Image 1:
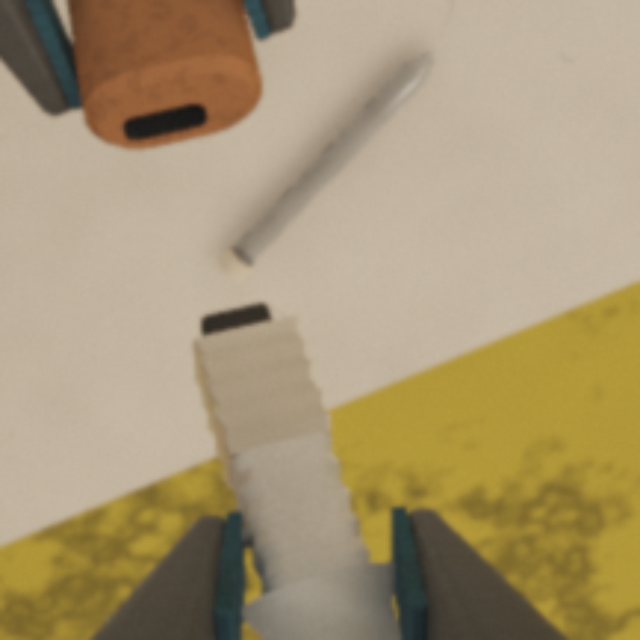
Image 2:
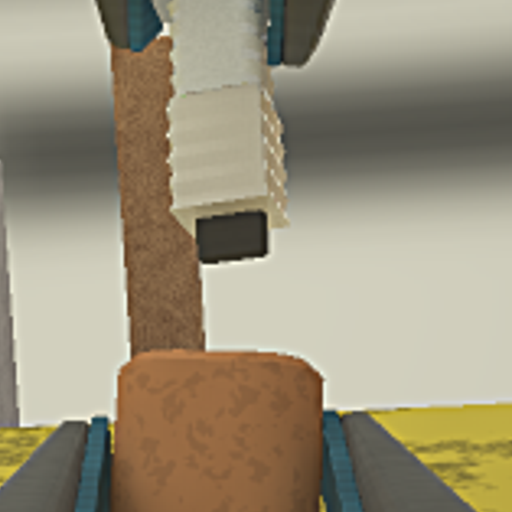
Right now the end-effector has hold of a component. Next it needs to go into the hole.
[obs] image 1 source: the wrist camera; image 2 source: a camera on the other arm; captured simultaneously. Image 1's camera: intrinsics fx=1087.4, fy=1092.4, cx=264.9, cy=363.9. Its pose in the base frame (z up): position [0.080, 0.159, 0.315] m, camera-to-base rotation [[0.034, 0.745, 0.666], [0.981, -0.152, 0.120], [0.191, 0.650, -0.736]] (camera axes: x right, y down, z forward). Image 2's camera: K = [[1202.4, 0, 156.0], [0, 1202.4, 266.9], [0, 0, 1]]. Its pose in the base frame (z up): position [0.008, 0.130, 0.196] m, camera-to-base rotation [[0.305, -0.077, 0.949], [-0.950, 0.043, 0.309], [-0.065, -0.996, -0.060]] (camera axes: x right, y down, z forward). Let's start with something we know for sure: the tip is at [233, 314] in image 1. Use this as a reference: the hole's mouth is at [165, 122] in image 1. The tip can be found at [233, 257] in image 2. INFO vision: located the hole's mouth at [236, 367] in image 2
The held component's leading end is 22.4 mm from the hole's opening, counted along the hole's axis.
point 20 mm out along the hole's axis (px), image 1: [187, 238]
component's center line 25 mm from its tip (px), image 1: [279, 461]
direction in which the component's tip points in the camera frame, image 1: [-0.28, -0.86, 0.43]
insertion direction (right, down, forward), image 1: [-0.19, -0.89, 0.42]
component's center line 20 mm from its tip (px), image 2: [226, 136]
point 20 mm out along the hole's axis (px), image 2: [242, 223]
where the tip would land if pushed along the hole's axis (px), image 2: [227, 401]
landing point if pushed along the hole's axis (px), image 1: [208, 194]
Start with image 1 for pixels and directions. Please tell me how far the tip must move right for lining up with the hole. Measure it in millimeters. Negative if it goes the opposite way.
-4.5
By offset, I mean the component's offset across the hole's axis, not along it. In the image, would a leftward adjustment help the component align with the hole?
Yes
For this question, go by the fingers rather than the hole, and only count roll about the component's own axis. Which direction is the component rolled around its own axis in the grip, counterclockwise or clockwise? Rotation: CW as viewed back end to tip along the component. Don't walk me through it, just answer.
clockwise
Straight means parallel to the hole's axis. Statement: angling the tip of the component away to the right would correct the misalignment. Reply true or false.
true
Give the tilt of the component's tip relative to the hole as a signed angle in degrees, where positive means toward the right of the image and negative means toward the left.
-5°
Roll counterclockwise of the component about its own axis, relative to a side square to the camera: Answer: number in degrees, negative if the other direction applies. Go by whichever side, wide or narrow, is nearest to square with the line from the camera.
-10
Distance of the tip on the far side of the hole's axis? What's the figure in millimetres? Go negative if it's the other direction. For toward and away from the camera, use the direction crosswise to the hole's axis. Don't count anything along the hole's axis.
20.2
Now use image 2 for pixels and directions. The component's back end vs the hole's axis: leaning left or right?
left
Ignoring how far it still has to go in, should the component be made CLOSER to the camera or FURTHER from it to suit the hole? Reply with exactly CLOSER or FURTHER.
CLOSER
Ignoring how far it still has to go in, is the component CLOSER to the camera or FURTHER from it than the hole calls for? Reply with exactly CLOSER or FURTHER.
FURTHER
